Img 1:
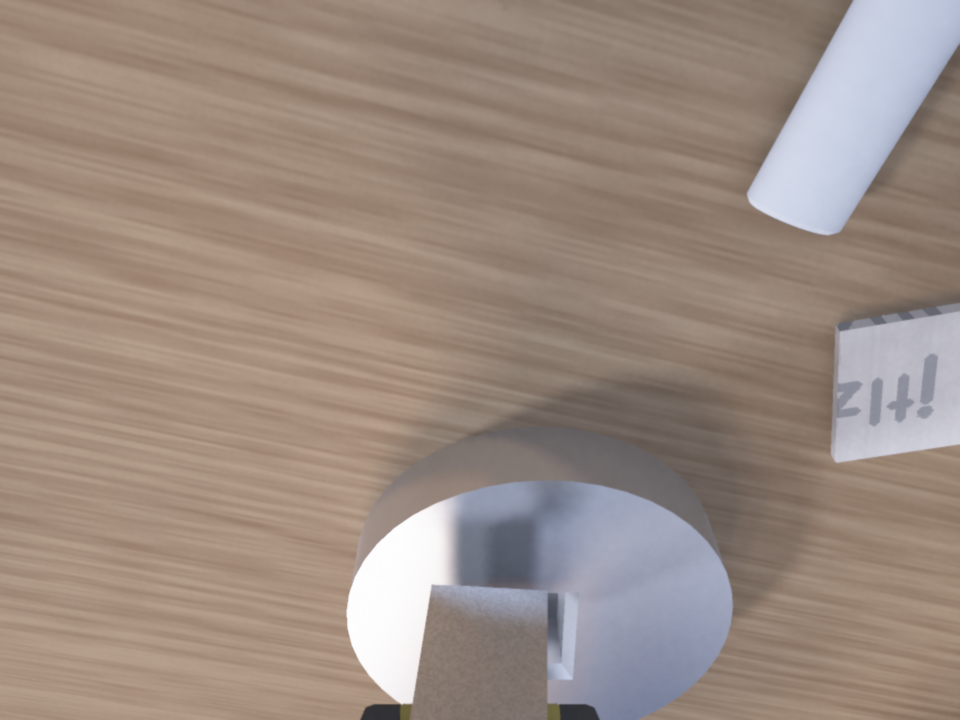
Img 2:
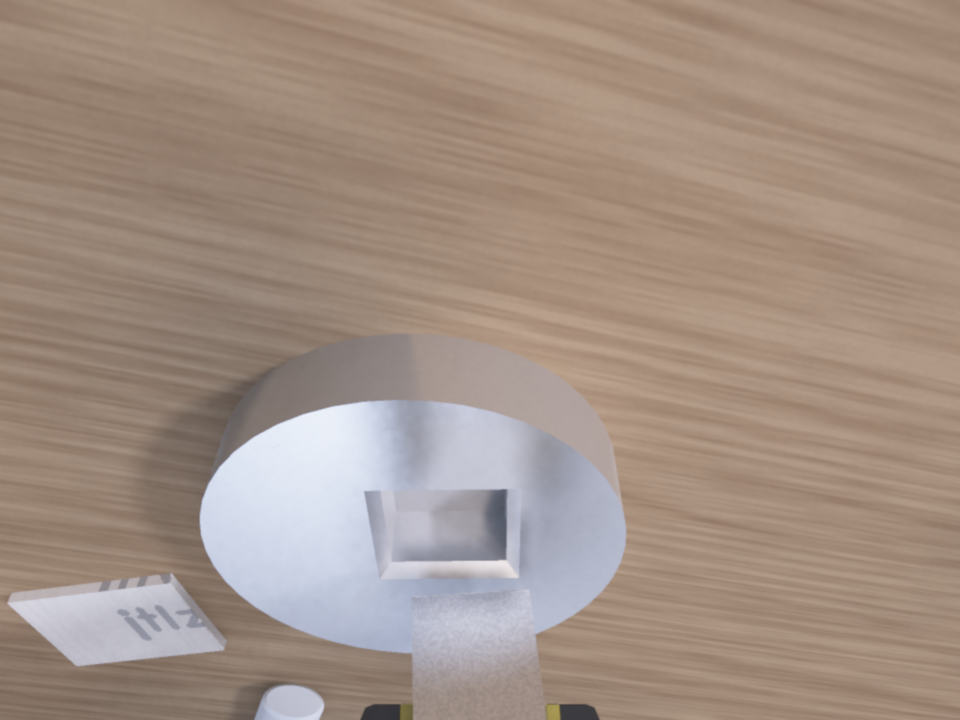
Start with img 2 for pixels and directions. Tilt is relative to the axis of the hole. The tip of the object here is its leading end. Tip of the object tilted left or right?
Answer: Left
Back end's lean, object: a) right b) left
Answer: a
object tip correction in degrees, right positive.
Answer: 4
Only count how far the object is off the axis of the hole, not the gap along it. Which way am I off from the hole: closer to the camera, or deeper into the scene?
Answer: Deeper into the scene.
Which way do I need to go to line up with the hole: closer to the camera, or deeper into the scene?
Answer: Closer to the camera.
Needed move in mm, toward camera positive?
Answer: 11.6 mm
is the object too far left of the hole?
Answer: no
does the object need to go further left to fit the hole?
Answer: yes
